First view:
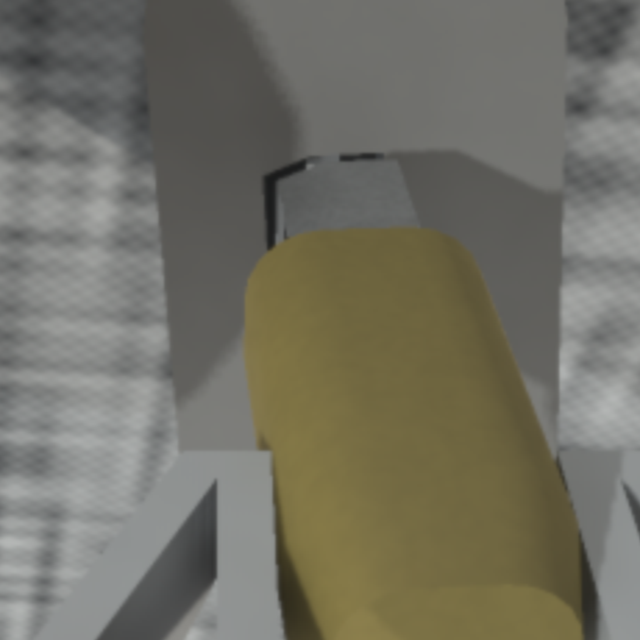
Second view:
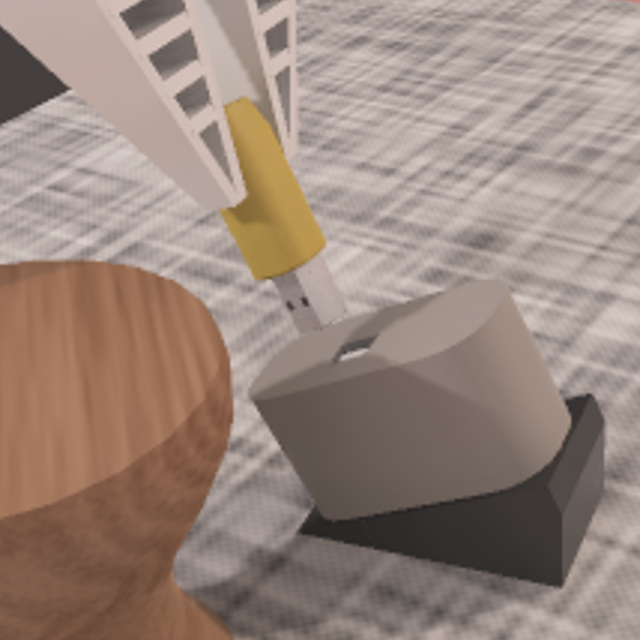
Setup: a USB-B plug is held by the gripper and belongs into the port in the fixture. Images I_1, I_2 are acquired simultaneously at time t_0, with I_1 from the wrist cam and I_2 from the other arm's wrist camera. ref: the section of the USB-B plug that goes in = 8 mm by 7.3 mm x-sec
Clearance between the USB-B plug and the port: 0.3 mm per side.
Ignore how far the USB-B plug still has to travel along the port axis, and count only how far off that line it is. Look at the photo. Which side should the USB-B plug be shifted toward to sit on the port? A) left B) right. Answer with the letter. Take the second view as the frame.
B
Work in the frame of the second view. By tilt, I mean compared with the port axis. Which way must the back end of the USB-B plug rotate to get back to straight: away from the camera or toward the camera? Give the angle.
Toward the camera, 4°
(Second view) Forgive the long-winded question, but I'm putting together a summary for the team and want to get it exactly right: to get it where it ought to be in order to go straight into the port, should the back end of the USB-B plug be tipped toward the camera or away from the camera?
Toward
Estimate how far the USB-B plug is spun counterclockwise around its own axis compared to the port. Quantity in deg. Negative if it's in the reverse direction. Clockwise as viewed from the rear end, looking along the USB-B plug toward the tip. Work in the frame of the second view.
-4
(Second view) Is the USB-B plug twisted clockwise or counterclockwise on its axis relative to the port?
Clockwise
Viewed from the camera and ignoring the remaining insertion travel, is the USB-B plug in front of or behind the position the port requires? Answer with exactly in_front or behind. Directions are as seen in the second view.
behind
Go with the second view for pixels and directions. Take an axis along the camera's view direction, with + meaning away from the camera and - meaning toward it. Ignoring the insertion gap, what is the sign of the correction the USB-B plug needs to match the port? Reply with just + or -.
-
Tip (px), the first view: (335, 217)
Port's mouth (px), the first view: (324, 213)
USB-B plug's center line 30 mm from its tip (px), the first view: (413, 521)
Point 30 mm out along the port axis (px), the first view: (344, 497)
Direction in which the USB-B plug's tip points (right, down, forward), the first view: [-0.07, -0.43, 0.90]
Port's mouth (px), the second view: (352, 350)
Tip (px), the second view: (321, 322)
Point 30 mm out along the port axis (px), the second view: (270, 205)
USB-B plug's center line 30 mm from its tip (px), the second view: (244, 169)
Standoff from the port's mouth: 6.6 mm
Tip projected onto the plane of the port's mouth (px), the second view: (339, 353)
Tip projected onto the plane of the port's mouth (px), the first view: (331, 167)
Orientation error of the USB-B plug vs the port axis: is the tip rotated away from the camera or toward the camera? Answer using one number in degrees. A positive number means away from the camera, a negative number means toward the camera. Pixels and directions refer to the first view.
0
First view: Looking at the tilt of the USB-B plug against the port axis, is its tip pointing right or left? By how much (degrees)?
Left, 5°
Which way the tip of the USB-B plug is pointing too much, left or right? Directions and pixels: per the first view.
It points too much to the left.
